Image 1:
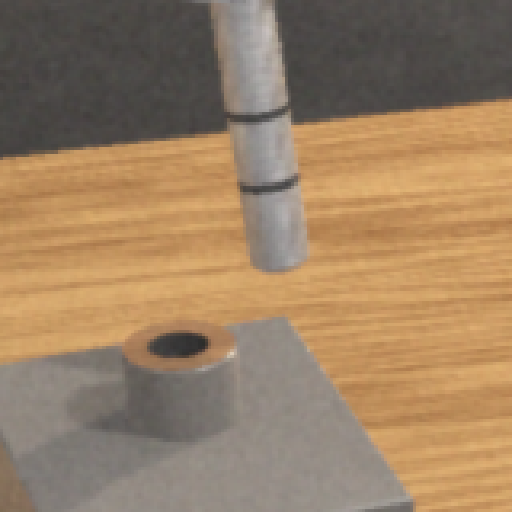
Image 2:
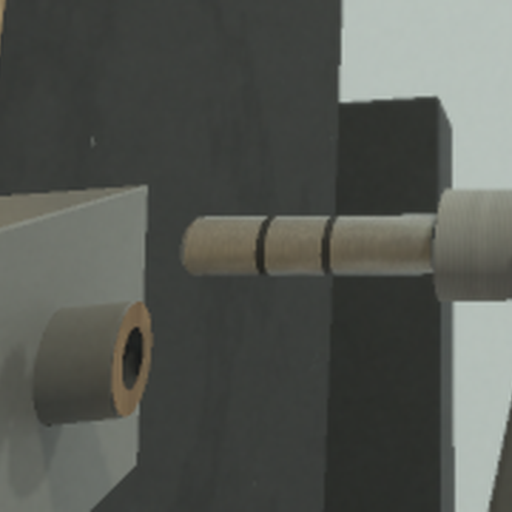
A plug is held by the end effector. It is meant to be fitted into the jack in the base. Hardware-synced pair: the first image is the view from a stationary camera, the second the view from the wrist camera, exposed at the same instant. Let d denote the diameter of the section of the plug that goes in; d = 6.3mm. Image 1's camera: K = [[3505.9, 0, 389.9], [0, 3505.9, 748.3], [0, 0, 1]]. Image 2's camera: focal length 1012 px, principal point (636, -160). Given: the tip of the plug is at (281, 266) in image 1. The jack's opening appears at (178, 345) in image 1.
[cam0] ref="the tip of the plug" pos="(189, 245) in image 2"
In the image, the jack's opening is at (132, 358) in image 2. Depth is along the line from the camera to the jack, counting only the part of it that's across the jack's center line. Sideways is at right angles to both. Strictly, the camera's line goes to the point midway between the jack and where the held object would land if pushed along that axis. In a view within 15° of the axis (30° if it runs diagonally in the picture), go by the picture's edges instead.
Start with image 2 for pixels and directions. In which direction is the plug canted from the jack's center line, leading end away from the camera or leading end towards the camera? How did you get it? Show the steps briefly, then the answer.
If it were straight, the plug would be seen about 73° from end-on
It's seen about 67° from end-on
Its tail end leans 73 - 67 = 6° towards the camera, so its leading end points away from the camera
So: Away

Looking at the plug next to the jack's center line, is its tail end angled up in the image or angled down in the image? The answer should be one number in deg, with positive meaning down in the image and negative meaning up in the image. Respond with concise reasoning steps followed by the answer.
Leading end at (189, 245)
30 mm back along its center line: (444, 244)
If it were straight, that would be at (448, 224)
The difference has a component of 20.5 px down in the image
At about 9.0 px/mm, that's 20.5 / 9.0 = 2.3 mm
Its tail end leans asin(2.3 / 30) = 4° that way, so its leading end points up in the image
So: 4
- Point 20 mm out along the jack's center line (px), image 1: (164, 166)
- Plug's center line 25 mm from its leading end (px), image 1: (245, 32)
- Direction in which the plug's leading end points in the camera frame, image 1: [0.13, 0.88, 0.45]
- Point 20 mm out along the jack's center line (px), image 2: (311, 341)
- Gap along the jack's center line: 6.3 mm
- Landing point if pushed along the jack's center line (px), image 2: (132, 250)
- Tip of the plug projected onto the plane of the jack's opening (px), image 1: (284, 321)
